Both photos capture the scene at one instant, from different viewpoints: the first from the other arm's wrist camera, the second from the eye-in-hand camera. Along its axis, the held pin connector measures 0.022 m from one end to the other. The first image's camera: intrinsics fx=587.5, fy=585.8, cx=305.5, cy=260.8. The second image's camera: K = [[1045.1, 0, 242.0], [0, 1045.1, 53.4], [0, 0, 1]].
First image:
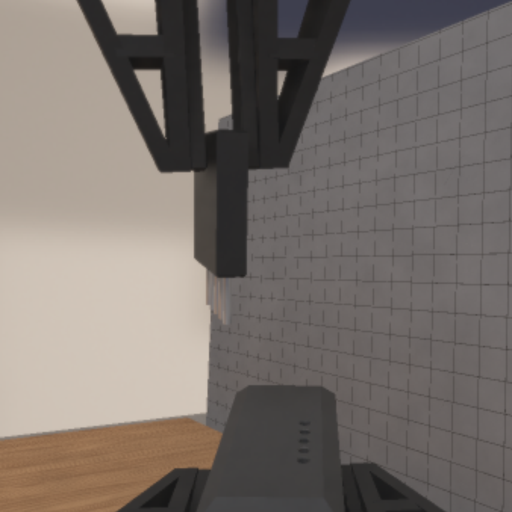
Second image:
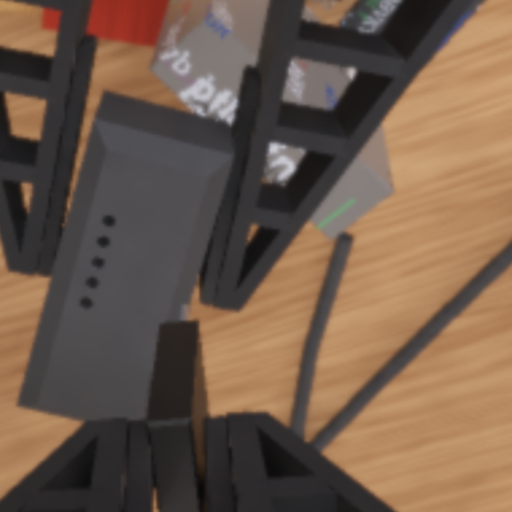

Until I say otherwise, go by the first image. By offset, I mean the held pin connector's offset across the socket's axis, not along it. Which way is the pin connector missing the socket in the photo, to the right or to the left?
It's missing it to the left.

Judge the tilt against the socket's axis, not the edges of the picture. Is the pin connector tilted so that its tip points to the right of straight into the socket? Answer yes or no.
no

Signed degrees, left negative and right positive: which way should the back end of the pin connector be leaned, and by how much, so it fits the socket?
-2°

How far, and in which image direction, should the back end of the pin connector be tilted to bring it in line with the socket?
2° to the left
